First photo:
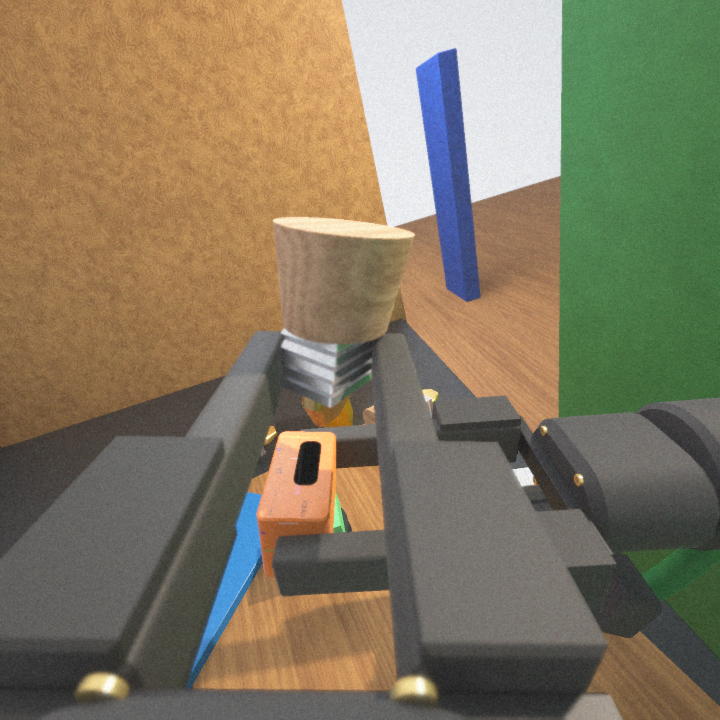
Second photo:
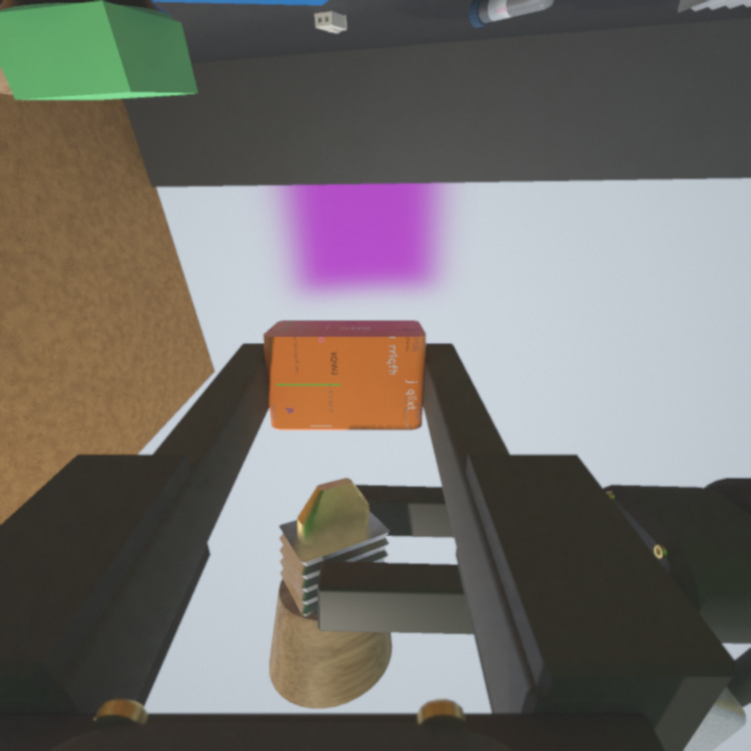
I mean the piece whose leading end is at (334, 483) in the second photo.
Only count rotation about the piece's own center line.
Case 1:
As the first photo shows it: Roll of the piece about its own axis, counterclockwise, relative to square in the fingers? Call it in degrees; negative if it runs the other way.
-31

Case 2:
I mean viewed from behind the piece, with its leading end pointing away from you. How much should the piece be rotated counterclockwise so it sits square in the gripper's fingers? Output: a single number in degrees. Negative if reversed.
31

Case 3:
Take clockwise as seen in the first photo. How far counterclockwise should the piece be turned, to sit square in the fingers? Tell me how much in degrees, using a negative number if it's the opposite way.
31

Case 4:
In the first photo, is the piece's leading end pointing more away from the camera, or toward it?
away

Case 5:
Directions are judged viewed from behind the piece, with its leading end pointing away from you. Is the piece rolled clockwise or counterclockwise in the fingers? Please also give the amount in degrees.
clockwise, 31°
